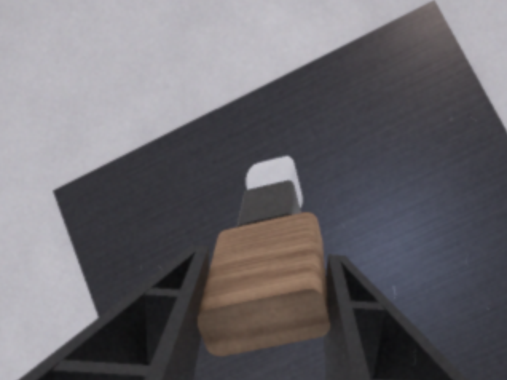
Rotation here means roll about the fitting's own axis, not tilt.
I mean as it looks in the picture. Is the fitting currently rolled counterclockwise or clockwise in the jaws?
Counterclockwise

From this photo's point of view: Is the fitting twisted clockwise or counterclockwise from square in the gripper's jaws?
Counterclockwise

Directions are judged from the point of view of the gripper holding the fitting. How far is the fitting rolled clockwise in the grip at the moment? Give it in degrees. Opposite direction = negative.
-18
